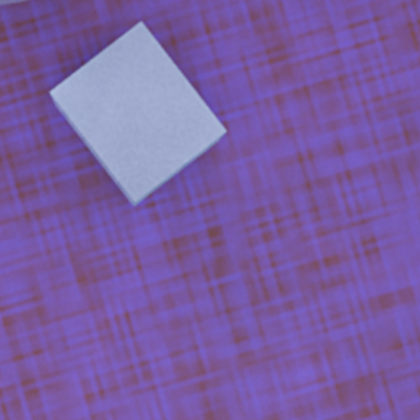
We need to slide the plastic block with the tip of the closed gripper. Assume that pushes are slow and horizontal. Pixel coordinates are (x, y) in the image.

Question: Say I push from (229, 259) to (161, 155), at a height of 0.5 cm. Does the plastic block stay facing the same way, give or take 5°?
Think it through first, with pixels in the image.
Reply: In the image, it goes mostly up.
The center of mass is at (137, 117).
The push's line passes through the center of mass.
Pushing up, through the center of mass, slides it with almost no turn.
Answer: Yes.
